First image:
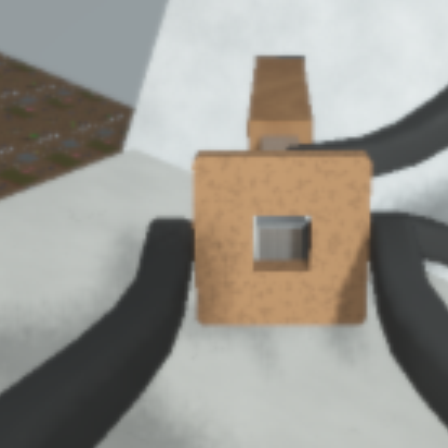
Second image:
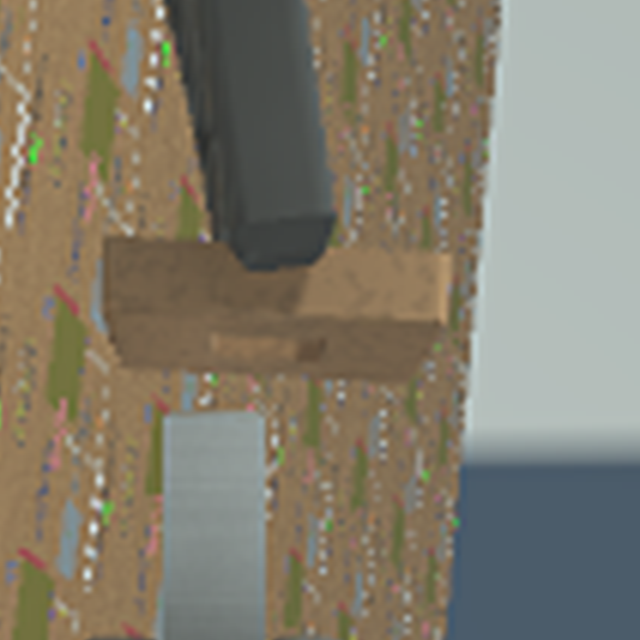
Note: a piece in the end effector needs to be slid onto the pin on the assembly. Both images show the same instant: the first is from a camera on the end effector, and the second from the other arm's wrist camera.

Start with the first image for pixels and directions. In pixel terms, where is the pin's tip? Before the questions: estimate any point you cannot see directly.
(281, 248)
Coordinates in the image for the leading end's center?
(281, 233)
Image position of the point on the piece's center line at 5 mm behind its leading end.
(281, 243)
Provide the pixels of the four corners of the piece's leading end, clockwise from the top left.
(194, 149), (368, 149), (362, 312), (199, 312)
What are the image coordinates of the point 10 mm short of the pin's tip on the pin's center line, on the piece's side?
(281, 270)
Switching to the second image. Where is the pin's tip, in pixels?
(213, 417)
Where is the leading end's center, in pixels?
(268, 349)
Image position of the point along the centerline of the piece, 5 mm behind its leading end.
(271, 288)
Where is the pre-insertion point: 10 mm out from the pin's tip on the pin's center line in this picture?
(213, 296)
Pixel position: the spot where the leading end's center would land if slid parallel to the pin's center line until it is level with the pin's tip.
(268, 417)
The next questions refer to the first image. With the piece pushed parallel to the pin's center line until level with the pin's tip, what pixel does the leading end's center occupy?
(281, 222)
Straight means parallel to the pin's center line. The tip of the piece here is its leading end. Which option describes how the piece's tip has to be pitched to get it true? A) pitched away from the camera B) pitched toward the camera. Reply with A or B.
B
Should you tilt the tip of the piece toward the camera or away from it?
toward
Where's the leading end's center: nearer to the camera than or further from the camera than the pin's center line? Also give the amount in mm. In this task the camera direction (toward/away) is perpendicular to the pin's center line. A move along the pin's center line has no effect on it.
Nearer, 4.5 mm
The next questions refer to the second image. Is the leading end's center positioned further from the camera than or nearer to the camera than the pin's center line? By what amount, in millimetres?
0.0 mm
